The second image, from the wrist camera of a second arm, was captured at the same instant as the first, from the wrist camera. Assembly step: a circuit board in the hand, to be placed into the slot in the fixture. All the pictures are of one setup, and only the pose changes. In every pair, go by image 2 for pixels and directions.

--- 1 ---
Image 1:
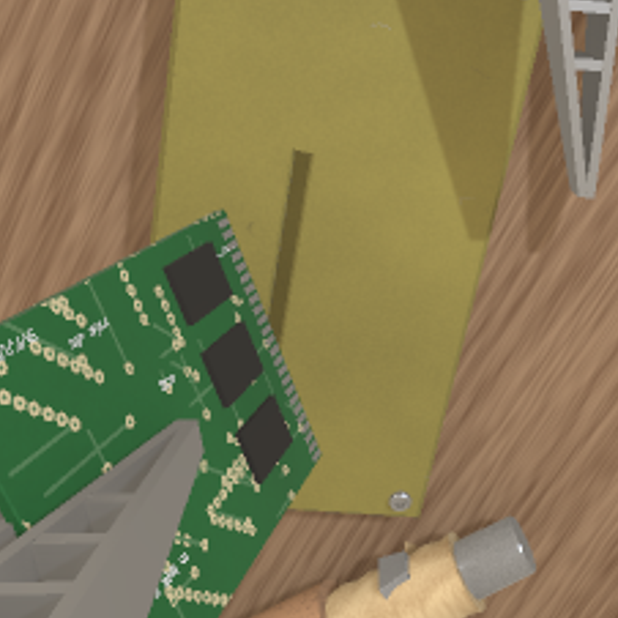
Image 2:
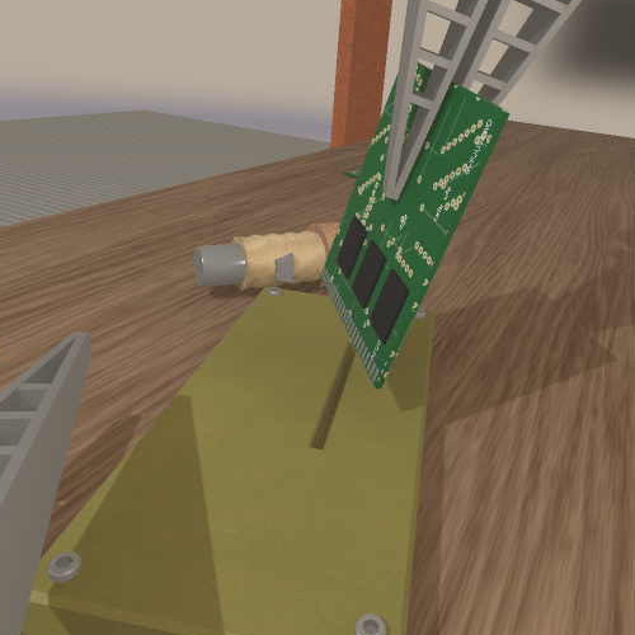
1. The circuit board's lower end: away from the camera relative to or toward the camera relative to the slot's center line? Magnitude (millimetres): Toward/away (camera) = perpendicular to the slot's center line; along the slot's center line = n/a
away, 6.0 mm
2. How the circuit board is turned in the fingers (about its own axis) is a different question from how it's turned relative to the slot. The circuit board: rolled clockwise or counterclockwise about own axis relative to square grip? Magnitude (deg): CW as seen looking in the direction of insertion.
counterclockwise, 12.4 deg
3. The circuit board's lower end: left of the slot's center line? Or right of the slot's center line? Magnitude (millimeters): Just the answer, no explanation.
right, 0.6 mm
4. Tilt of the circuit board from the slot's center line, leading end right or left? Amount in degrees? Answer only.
left, 15.2 deg
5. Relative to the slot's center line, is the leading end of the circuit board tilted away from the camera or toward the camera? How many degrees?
away, 3.3 deg
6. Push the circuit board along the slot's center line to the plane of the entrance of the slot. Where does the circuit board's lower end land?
[341, 373]

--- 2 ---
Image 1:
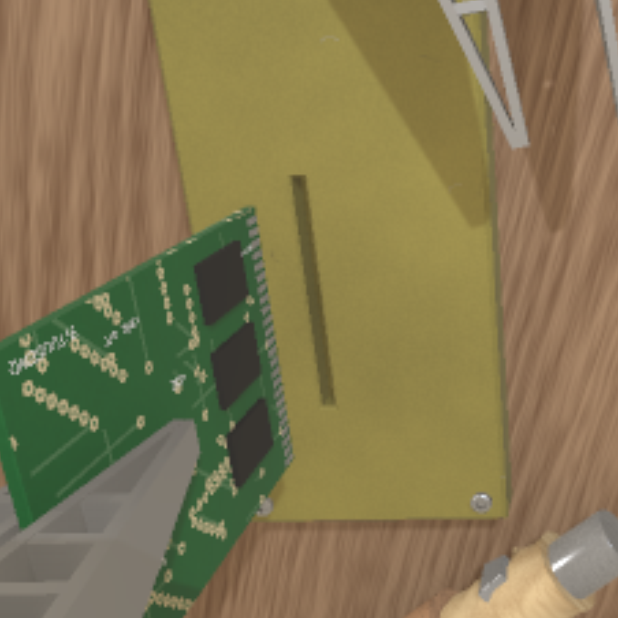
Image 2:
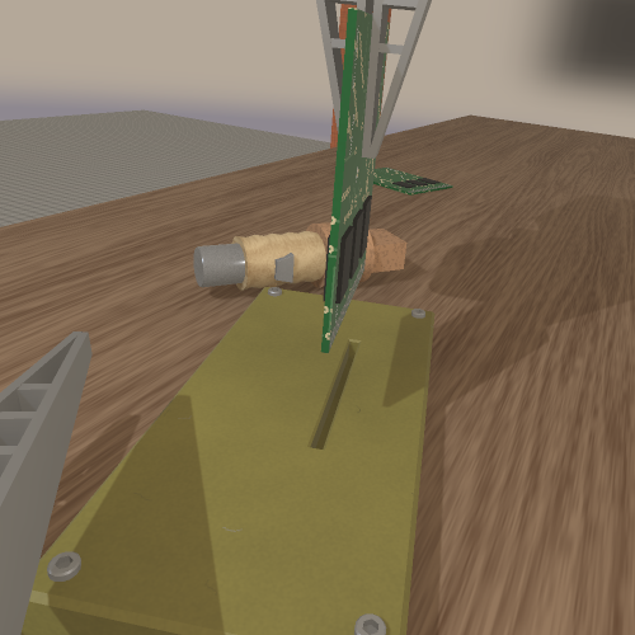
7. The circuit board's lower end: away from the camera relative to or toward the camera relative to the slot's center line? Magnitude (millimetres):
0.0 mm
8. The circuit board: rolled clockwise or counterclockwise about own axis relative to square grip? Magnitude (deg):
0.0 deg
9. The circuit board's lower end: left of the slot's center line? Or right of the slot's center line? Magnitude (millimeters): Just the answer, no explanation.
0.0 mm
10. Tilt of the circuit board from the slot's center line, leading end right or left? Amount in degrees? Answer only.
0.0 deg
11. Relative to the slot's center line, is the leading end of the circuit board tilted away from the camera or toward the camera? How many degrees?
0.0 deg
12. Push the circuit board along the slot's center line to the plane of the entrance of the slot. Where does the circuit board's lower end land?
[338, 385]

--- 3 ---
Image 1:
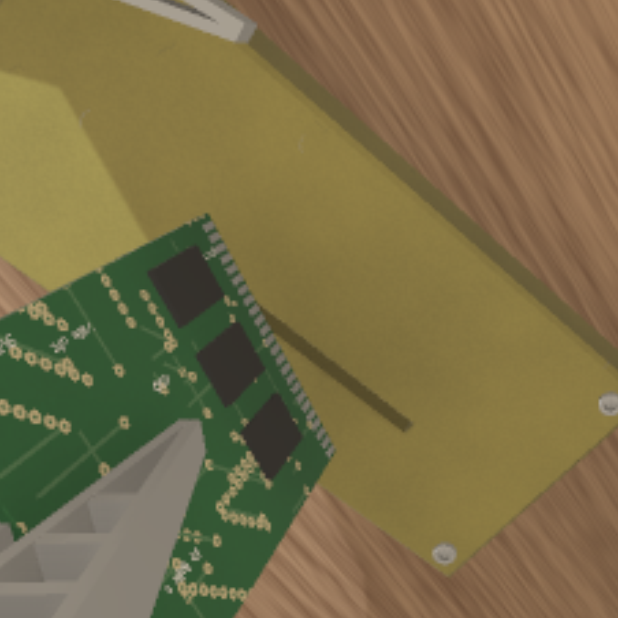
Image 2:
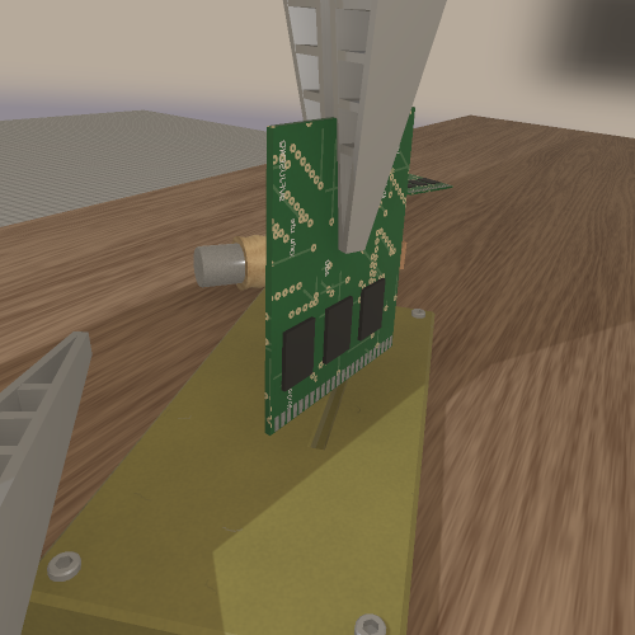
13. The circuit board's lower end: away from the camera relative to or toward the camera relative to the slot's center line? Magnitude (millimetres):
toward, 5.1 mm
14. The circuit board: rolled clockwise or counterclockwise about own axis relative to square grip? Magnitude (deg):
counterclockwise, 19.3 deg
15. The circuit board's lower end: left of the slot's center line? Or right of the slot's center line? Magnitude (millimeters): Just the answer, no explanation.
left, 0.5 mm
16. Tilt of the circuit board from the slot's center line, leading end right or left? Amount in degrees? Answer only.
right, 1.5 deg
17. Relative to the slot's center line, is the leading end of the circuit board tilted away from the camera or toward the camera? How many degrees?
away, 1.7 deg
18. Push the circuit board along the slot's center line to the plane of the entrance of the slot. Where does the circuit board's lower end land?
[335, 396]
